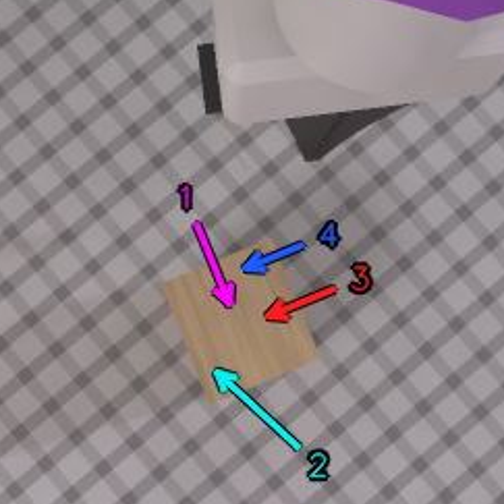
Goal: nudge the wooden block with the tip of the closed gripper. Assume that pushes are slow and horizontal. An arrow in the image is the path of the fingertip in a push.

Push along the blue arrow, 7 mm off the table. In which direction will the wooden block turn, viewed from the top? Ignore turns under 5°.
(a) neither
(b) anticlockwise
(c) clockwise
b
